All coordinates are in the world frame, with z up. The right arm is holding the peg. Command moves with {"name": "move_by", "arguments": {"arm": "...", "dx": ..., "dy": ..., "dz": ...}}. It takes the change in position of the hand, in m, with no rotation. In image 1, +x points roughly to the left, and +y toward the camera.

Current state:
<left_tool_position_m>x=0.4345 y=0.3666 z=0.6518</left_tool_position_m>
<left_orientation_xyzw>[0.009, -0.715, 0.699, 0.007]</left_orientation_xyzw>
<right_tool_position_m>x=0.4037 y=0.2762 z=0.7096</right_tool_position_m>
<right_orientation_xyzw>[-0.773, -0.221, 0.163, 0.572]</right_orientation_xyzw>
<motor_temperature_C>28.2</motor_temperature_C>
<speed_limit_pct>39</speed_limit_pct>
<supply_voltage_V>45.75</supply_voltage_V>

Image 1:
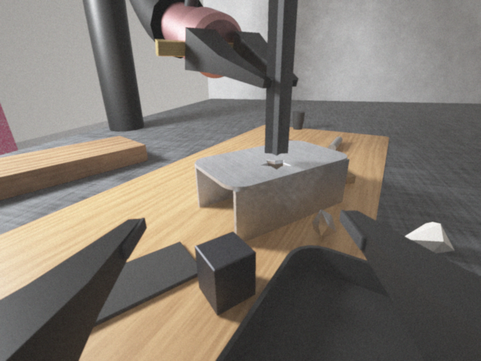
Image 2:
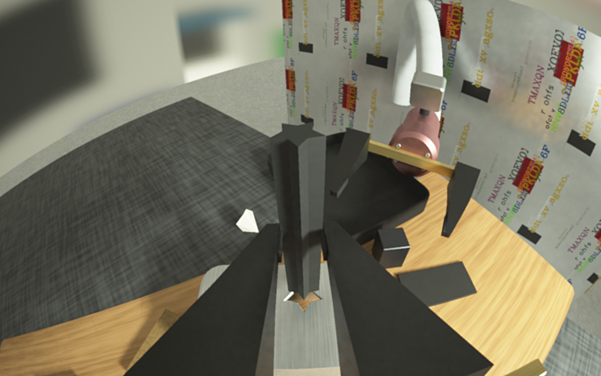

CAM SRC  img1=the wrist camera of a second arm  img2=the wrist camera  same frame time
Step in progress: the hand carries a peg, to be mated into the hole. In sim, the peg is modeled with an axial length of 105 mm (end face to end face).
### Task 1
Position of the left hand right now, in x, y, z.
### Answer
x=0.4345 y=0.3666 z=0.6518
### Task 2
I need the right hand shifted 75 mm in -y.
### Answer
{"name": "move_by", "arguments": {"arm": "right", "dx": 0.0000, "dy": -0.0750, "dz": 0.0000}}
